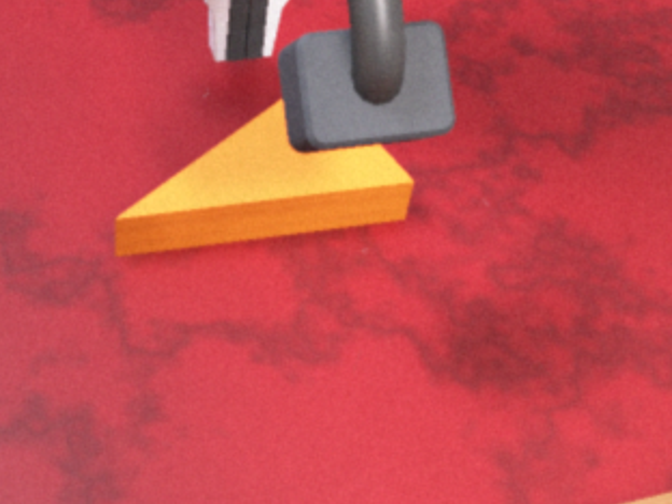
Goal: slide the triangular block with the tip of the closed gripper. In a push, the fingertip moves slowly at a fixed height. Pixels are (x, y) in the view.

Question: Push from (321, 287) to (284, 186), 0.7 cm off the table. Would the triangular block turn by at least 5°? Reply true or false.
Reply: false
